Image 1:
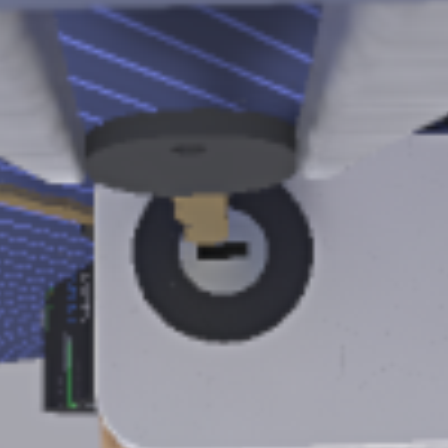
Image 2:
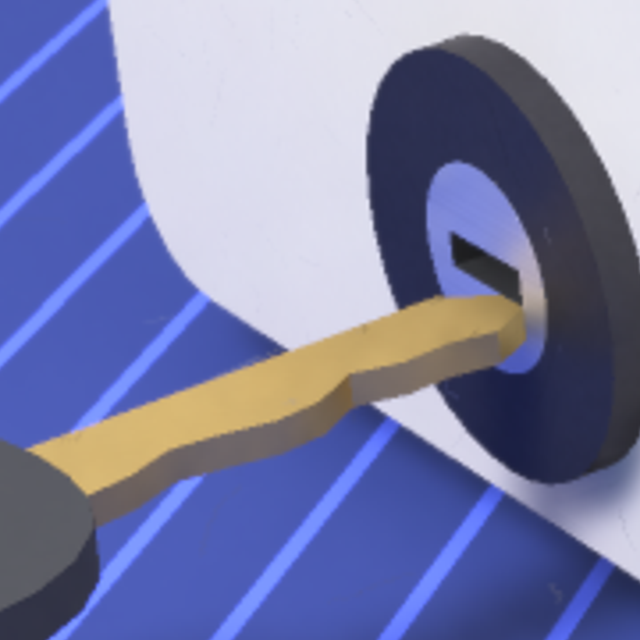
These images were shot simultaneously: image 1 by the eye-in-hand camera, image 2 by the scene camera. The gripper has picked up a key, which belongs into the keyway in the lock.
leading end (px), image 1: (203, 237)
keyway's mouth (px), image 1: (223, 251)
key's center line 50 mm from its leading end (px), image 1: (190, 144)
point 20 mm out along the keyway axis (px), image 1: (225, 220)
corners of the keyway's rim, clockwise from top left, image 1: (196, 243), (249, 242), (249, 258), (197, 259)
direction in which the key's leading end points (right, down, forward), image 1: [0.05, 0.30, 0.95]
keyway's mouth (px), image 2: (486, 268)
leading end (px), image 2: (514, 317)
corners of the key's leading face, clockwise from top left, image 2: (501, 295), (523, 307), (526, 340), (505, 328)
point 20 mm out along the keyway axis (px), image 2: (203, 367)
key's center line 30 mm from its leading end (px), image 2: (88, 479)
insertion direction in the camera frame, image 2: [0.76, -0.30, 0.58]
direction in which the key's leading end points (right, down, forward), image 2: [0.74, -0.31, 0.60]
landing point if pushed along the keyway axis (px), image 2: (516, 316)
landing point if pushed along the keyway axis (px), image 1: (203, 237)
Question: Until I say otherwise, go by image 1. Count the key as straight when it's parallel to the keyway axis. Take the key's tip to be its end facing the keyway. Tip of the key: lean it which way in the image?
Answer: Left
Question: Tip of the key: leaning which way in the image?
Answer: Right
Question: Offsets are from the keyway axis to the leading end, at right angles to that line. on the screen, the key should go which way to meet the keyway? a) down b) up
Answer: a
